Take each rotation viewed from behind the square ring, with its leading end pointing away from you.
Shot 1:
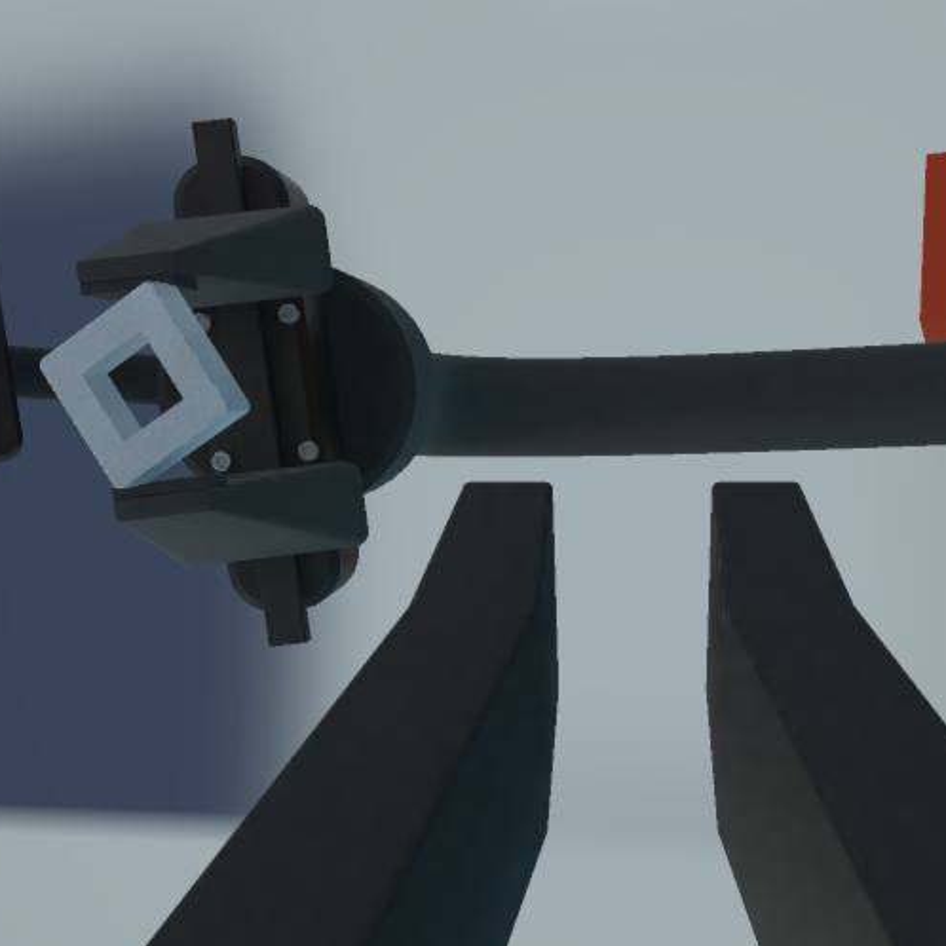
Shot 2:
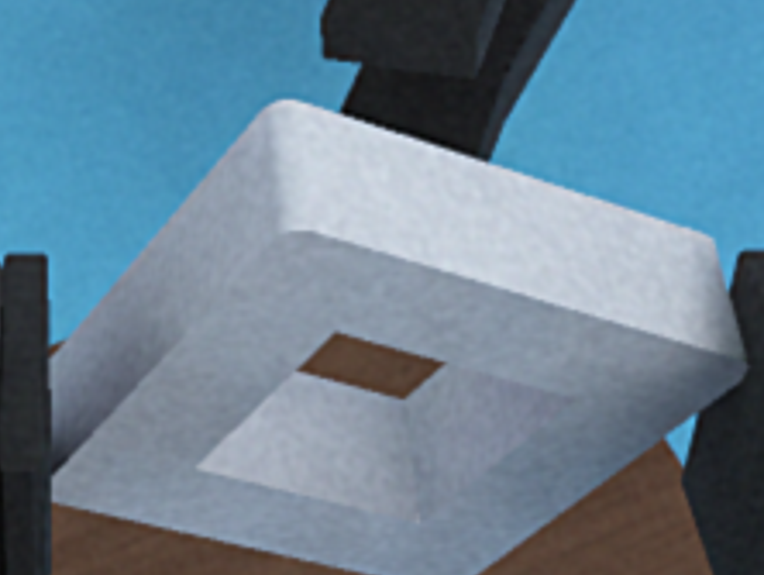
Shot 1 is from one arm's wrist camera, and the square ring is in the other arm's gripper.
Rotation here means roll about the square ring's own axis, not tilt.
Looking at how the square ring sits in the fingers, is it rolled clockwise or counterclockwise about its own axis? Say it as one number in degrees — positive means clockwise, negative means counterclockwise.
26
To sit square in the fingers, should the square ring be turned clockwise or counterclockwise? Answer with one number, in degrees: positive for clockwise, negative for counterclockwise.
-26
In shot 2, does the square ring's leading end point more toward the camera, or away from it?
Away
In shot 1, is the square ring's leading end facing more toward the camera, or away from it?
Toward
